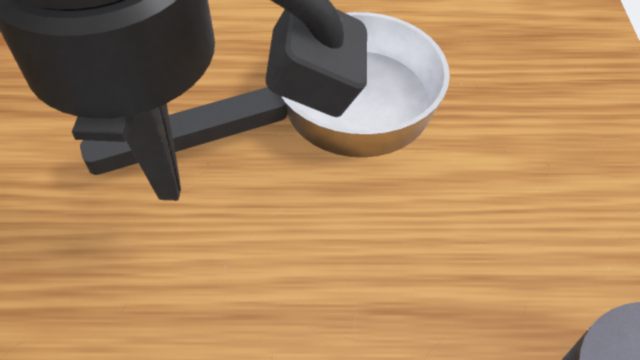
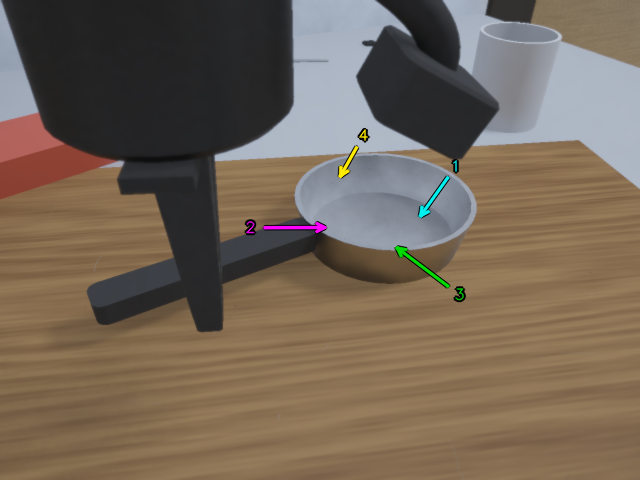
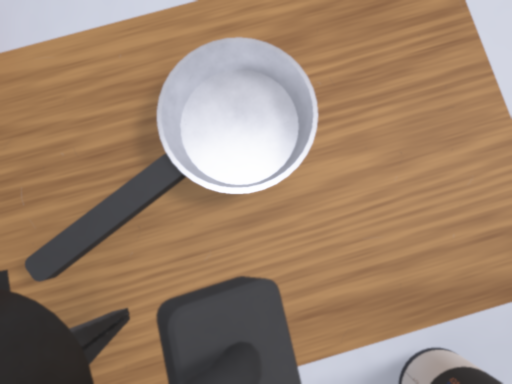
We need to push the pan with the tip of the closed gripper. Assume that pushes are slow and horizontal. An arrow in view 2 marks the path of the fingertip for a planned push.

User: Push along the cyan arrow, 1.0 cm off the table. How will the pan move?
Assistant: It slides, and turns clockwise by about 15° (seen from above).
